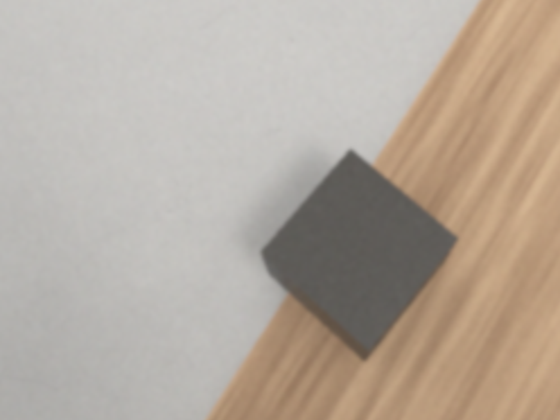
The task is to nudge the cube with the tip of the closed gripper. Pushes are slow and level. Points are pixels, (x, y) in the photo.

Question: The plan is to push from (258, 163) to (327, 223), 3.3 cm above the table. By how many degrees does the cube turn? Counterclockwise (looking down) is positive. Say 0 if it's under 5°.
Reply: 0
